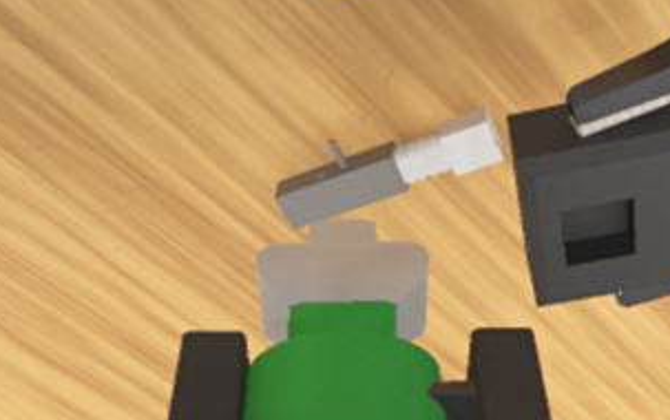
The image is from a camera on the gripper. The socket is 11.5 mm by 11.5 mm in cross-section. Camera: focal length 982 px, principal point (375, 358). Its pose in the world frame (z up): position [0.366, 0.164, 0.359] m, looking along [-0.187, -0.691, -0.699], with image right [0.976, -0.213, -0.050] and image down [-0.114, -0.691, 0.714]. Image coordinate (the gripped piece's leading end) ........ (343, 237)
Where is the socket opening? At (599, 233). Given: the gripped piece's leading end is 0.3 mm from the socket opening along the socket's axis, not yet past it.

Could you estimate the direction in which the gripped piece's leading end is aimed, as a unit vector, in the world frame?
[-0.09, -0.04, -0.99]
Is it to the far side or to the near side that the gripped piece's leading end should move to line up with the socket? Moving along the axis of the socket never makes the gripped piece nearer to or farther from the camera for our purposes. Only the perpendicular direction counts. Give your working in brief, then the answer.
Leading end at (343, 237), socket at (599, 233)
Gap along the axis ≈ 0.3 mm
Pushed straight in, it lands at (343, 236)
Its miss has a component of 39.6 px to the near side
Scale that way ≈ 4.97 px/mm
Offset = 39.6 / 4.97 = 8.0 mm
Answer: Far side
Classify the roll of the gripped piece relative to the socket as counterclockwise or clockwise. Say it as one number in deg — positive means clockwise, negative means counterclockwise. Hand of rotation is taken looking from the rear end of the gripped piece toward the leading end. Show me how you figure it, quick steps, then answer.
Across its leading end, its midline runs from (321, 237) to (364, 236)
Matched to the socket, that would run from (322, 241) to (363, 233)
So it's rolled about 12° clockwise
Answer: 12
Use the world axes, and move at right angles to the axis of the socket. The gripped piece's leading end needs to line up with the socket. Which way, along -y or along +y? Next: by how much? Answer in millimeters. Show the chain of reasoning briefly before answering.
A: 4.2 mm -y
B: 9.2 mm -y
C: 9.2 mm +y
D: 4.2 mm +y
Move right ≈ 40.6 mm, along [1.00, -0.03, -0.08]
Move to the far side ≈ 8.0 mm, along [-0.03, -1.00, 0.02]
y: 40.6 × -0.03 + 8.0 × -1.0 = -9.2 mm
Answer: B
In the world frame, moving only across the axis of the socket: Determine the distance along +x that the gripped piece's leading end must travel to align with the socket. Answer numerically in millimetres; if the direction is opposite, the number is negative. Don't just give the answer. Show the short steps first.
Move right ≈ 40.6 mm, along [1.00, -0.03, -0.08]
Move to the far side ≈ 8.0 mm, along [-0.03, -1.00, 0.02]
x: 40.6 × 1.0 + 8.0 × -0.03 = 40.4 mm
Answer: 40.4
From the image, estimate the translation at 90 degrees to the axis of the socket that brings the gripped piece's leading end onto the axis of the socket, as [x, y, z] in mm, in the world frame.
[40.3, -9.1, -3.0]
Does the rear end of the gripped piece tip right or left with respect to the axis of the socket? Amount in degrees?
1° right
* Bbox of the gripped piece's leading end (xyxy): [320, 219, 364, 254]
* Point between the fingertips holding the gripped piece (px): (358, 361)
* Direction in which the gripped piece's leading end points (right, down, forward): [-0.03, -0.67, 0.74]
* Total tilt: 2°
